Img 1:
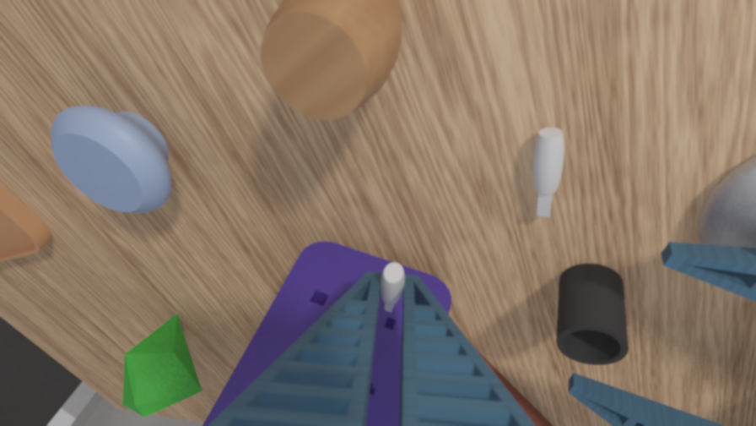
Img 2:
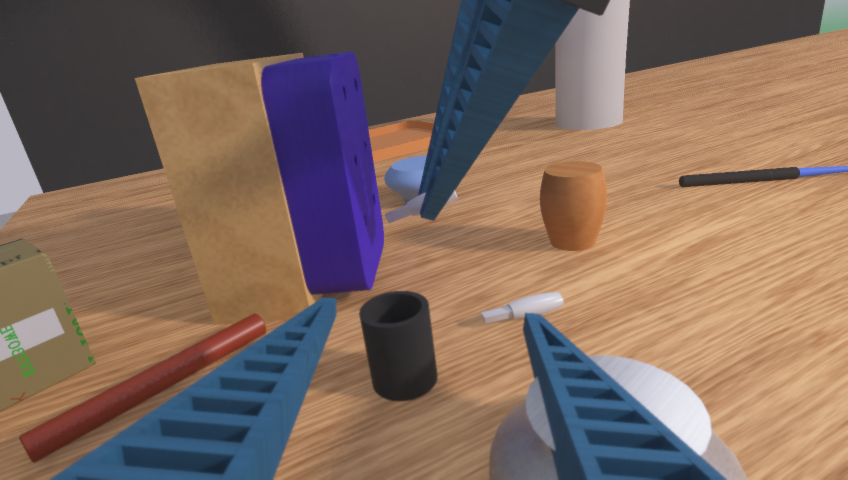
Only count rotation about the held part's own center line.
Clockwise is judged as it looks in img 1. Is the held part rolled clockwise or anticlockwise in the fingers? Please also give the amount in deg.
Clockwise, 15 degrees
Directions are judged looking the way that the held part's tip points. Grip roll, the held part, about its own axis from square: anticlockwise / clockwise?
Clockwise
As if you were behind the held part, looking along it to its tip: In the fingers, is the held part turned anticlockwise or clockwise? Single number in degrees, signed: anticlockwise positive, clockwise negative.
-15
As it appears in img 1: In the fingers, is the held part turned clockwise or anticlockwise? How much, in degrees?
Clockwise, 15 degrees
